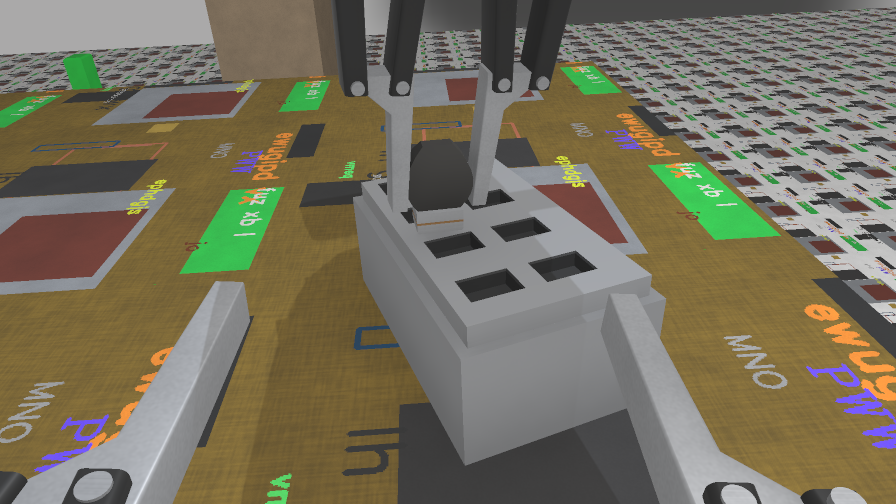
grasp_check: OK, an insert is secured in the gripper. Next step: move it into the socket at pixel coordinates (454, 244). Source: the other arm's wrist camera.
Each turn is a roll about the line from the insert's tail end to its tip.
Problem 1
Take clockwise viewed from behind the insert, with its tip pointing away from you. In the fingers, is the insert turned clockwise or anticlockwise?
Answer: Clockwise
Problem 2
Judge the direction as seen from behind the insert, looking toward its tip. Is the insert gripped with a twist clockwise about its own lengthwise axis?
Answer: Yes
